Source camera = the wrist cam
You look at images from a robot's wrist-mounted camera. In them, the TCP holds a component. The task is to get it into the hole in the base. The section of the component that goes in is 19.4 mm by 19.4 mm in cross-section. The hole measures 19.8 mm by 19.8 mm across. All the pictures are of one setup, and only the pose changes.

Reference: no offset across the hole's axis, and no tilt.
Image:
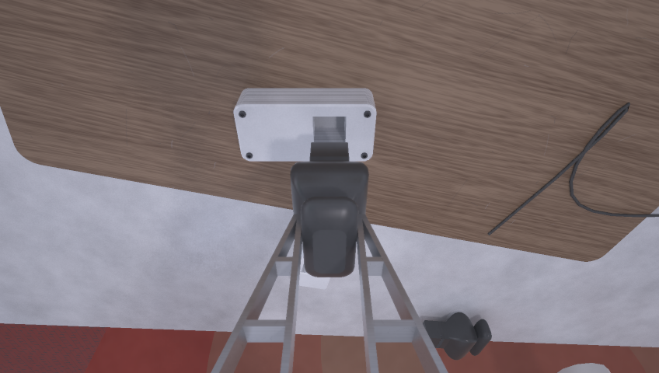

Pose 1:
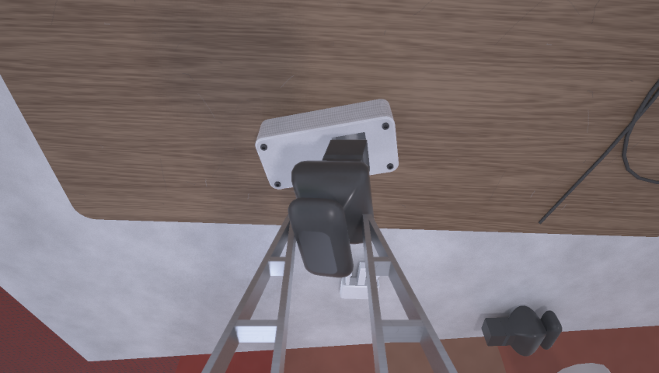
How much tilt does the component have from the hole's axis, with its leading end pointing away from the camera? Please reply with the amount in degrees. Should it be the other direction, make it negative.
-2

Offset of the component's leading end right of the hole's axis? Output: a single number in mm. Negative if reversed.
-0.1

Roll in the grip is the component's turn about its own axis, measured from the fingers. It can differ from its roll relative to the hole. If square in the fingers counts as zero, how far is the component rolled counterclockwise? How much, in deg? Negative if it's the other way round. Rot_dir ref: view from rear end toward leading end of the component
9

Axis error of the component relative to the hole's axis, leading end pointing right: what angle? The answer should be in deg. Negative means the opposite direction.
14

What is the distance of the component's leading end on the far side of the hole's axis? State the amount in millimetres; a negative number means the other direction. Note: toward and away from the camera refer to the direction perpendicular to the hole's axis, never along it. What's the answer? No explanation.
-10.6

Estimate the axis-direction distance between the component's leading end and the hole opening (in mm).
21.4

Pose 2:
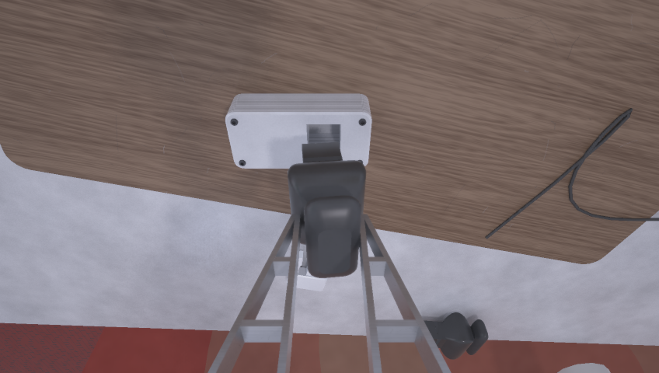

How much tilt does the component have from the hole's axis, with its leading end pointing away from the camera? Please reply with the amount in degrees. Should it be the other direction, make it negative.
2

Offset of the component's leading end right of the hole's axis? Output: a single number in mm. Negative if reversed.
-1.7

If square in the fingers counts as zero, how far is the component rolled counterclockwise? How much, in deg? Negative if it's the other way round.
0

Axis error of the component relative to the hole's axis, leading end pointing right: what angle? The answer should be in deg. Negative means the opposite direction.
-6

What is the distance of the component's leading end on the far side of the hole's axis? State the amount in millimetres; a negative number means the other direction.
-1.3

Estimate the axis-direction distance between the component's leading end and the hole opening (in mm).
20.3

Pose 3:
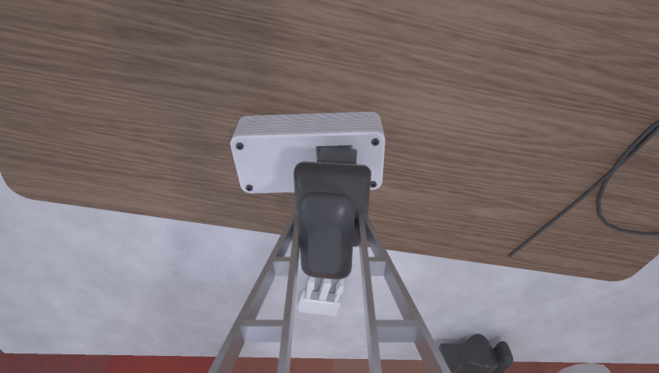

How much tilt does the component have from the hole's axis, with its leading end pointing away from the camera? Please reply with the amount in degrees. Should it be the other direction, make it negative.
5

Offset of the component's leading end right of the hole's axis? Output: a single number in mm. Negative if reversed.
2.4

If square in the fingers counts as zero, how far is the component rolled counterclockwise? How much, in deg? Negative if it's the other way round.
0

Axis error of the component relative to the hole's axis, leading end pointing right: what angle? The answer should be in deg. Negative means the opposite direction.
6

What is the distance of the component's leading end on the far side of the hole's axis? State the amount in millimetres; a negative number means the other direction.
-0.2

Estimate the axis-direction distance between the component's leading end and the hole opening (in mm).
2.8

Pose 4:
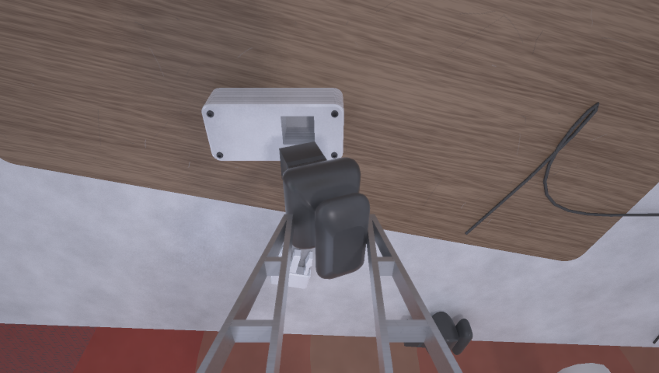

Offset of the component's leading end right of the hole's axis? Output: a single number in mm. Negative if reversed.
1.7

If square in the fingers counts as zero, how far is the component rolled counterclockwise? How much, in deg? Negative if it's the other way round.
-1

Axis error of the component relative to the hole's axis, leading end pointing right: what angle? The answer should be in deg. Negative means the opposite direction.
-21

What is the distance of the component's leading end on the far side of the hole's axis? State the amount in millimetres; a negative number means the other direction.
-1.2

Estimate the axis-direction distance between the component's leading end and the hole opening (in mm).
31.7

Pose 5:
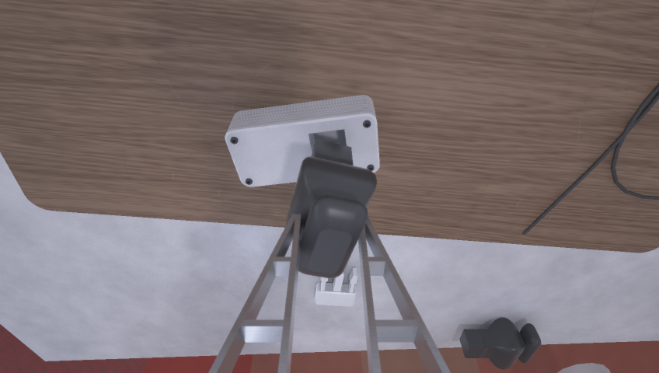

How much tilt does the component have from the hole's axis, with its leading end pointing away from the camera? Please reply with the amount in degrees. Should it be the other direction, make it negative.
0

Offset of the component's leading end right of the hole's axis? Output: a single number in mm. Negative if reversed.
0.2

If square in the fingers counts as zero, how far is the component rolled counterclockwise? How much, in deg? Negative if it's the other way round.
-15

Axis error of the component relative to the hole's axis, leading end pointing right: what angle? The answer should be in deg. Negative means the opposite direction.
0

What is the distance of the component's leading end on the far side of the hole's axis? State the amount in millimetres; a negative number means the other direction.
1.7

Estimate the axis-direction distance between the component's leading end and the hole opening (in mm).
7.3

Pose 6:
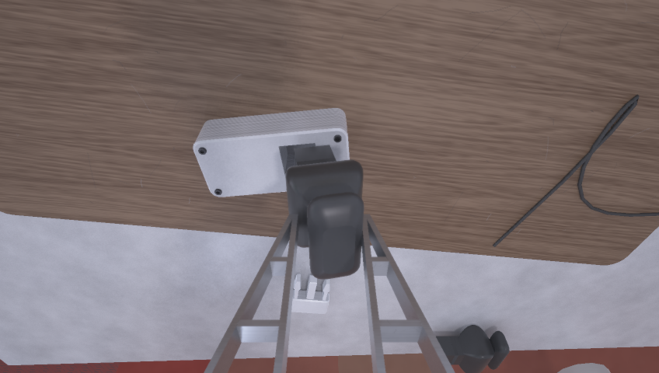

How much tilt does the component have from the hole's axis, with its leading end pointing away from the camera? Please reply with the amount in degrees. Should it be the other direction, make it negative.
4

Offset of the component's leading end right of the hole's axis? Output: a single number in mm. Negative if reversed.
6.9

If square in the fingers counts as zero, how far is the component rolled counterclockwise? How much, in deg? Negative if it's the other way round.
0

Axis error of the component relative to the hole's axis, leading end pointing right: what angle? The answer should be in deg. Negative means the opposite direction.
-10

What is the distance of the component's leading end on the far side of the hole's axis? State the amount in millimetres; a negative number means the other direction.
-1.1

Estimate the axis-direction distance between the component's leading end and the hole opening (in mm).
2.3

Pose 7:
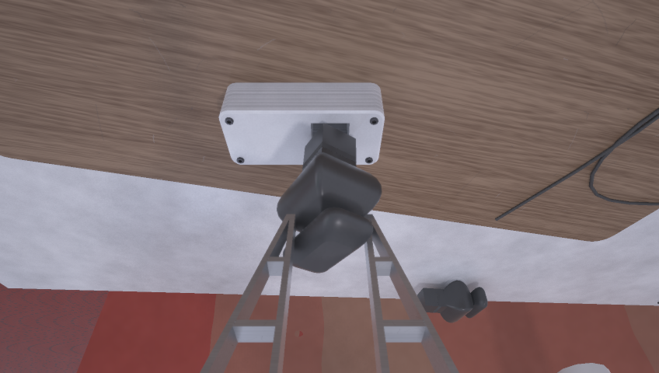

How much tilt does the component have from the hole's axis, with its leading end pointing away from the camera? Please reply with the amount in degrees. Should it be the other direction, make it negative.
1

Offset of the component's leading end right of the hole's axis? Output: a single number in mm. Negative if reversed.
0.0

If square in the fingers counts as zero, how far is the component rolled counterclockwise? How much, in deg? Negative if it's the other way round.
-32

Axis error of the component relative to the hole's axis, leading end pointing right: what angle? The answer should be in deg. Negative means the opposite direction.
2

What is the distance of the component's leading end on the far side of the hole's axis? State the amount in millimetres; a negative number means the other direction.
0.1

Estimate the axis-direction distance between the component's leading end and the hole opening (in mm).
3.0
